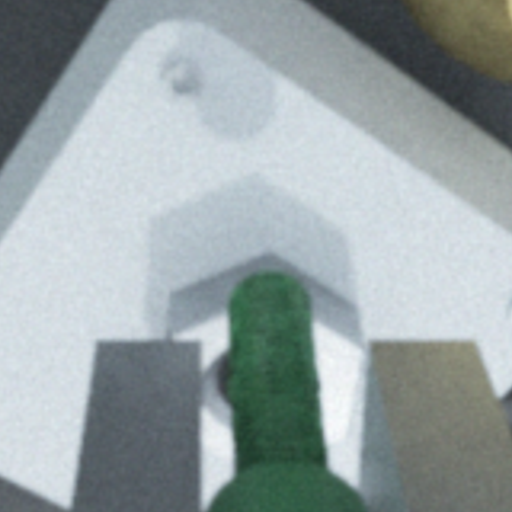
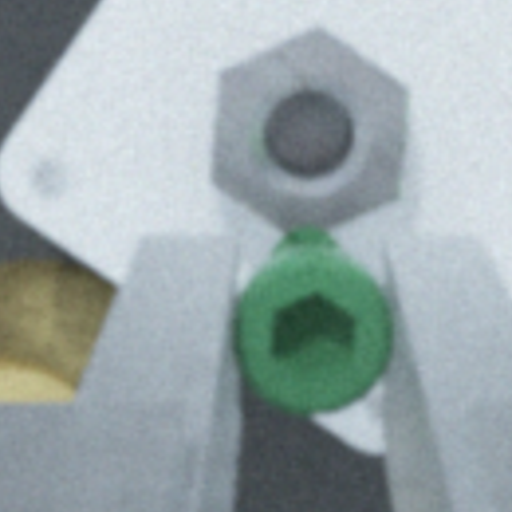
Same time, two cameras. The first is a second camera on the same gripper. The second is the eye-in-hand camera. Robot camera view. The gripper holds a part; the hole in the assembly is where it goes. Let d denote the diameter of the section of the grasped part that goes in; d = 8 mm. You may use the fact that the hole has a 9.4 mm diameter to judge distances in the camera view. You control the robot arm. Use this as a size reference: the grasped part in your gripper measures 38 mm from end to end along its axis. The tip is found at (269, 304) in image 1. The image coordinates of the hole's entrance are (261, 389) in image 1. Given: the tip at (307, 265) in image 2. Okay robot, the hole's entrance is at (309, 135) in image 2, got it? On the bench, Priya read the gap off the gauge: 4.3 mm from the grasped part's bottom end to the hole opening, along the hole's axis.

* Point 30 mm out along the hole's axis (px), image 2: (313, 157)
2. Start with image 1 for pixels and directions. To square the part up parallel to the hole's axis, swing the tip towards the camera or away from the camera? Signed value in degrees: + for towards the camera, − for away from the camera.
0
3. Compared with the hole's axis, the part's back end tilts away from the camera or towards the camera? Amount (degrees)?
0 degrees
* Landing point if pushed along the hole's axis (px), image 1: (267, 280)
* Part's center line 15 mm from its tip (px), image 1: (276, 399)
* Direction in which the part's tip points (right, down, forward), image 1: [0.00, -0.64, 0.77]
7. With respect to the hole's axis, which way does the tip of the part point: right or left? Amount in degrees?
0 degrees
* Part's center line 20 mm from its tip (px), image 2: (310, 298)
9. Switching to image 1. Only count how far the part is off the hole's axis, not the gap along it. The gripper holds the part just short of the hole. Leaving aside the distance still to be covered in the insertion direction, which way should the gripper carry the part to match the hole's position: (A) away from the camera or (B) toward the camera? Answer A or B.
A
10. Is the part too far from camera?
No
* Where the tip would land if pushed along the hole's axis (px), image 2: (307, 259)
